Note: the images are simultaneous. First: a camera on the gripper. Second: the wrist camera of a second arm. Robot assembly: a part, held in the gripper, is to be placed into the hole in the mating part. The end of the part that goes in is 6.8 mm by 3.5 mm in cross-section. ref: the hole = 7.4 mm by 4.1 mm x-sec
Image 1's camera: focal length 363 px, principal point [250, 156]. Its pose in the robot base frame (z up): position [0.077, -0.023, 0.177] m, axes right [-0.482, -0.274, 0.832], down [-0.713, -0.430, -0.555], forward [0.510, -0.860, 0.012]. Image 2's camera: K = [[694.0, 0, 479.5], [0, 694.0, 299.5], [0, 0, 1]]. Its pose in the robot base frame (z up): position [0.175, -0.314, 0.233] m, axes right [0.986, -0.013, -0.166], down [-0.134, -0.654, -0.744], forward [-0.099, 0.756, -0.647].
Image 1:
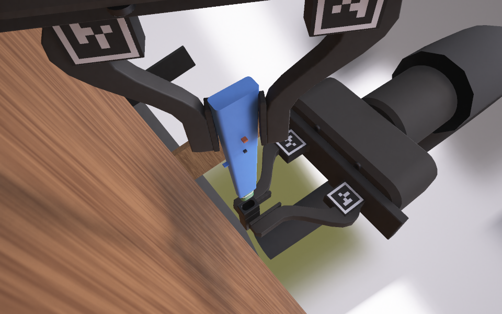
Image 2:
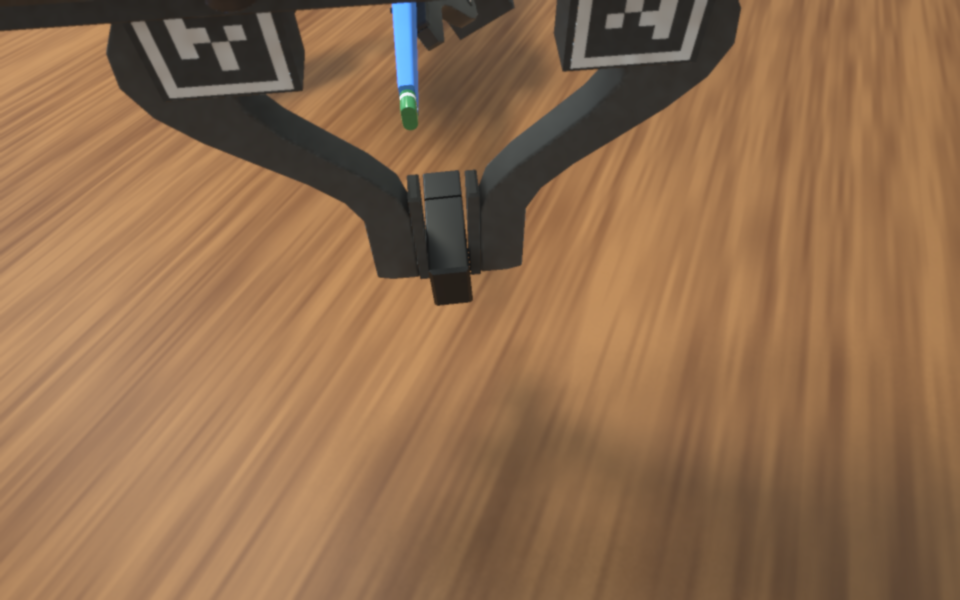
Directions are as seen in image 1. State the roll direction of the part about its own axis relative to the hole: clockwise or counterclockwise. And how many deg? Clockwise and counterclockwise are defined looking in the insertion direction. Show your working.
Across its tip, its midline runs from [240, 200] to [252, 192]
Matched to the hole, that would run from [240, 200] to [252, 192]
So it's rolled about 0°
=> 0°
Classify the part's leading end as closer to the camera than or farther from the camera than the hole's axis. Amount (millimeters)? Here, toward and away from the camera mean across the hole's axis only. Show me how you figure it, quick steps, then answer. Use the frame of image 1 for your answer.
Image 1: tip at [246, 196], hole at [248, 205]
Image 2: tip at [409, 118], hole at [443, 189]
Let g be the gap along the axis, d the offset away from image 1's camera, and s the offset to the right in image 1
s ≈ 0.0 mm
In image 1 it looks 4.1 mm out along the axis: 0.41 g + 0.91 d = 4.1
In image 2 it looks 15.7 mm out along the axis: 0.71 g + 0.35 d + 0.61 s = 15.7
Solving: g = 25.6 mm, d = -7.0 mm
=> 7.0 mm closer
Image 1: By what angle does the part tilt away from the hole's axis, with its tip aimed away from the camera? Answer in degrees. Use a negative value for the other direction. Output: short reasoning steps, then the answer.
If it were straight, the part would be seen about 26° from end-on
It's seen about 26° from end-on
Its tail end leans 26 - 26 = 0°
=> 0
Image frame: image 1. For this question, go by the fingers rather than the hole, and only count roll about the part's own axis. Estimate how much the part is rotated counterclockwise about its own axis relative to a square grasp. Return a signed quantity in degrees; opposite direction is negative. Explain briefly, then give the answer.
Across its tip, its midline runs from [240, 200] to [252, 192]
Square in the fingers, that would run from [239, 197] to [254, 195]
So it's rolled about 28° counterclockwise
=> 28
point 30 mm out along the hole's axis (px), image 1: [244, 178]
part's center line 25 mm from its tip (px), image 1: [243, 169]
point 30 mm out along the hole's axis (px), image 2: [435, 91]
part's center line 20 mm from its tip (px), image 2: [406, 62]
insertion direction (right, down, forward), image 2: [0.09, 0.81, -0.58]
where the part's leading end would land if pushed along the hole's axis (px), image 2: [413, 204]
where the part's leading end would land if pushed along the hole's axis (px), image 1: [249, 217]
